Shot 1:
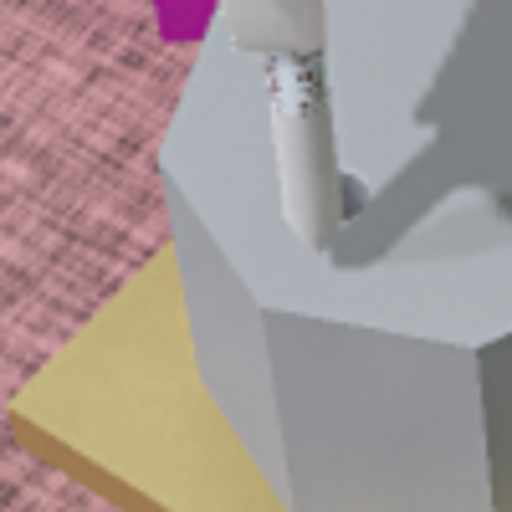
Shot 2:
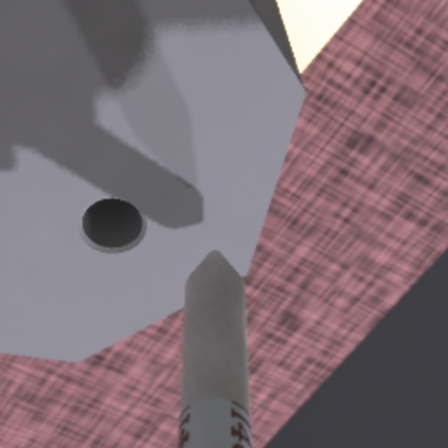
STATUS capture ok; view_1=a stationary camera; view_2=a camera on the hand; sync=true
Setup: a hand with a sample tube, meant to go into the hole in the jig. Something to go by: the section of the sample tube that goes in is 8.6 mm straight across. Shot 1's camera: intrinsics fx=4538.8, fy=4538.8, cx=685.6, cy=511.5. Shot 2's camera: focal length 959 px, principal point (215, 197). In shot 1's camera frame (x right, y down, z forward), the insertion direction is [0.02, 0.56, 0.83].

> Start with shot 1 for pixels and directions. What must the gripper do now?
Swing the sample tube's back end 4° toward the viewer, pivoting on its tip. Move the sample tube 3.9 mm to the right and 14.9 mm away from the viewer. Then guide it straight in.
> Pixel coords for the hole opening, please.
(338, 194)
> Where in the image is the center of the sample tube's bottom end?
(319, 247)
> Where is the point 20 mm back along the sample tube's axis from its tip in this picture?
(307, 156)
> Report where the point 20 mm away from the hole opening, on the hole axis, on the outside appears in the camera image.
(326, 110)
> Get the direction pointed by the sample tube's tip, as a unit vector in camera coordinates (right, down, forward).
[0.02, 0.61, 0.79]
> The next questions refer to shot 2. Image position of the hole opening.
(112, 225)
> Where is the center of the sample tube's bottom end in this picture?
(214, 255)
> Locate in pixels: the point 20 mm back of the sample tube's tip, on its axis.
(214, 347)
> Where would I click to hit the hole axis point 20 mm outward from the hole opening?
(109, 310)
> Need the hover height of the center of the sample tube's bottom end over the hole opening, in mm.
6.8
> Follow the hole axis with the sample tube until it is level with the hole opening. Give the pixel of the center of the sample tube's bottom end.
(212, 229)
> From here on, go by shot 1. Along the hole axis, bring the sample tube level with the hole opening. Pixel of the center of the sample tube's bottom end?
(323, 275)
